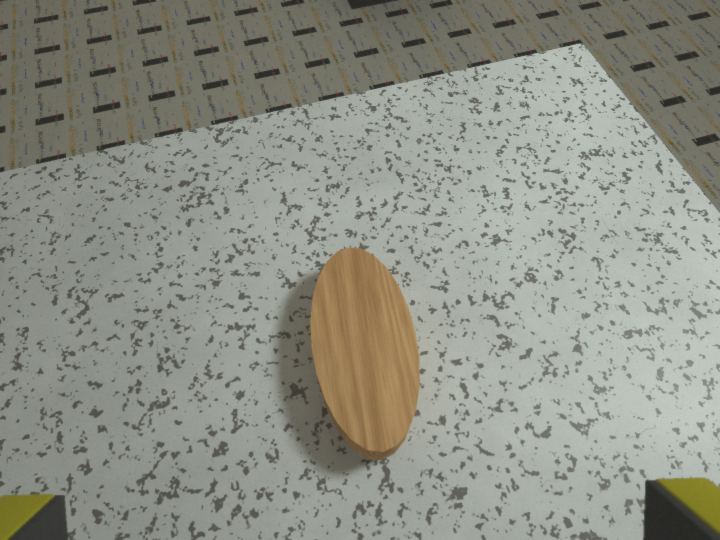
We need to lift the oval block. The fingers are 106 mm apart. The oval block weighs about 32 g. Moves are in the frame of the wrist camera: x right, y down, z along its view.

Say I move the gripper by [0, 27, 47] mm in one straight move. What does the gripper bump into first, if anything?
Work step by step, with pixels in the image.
Path of the gripper's tip: [357, 522] to [358, 536]
Height above the table: 113 mm to 59 mm
Nothing is in the way.
Answer: Nothing

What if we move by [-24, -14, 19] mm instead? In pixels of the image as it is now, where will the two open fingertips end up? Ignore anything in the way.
[10, 424] and [489, 413]

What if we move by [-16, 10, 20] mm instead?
[46, 528] and [523, 515]

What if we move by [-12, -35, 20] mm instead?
[64, 328] and [540, 318]

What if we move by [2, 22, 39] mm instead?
[161, 537] and [568, 526]
